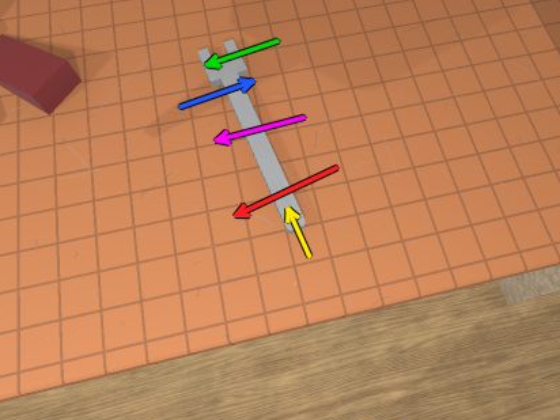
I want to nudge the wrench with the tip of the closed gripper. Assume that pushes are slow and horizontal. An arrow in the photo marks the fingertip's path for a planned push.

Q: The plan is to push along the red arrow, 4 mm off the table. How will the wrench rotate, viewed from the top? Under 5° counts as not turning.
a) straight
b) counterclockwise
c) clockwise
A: c
